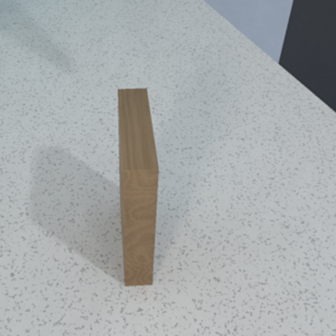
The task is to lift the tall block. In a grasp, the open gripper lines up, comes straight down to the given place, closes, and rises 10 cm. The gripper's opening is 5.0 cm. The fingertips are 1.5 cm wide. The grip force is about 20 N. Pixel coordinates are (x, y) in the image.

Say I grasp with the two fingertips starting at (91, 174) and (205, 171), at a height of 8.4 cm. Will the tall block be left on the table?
No
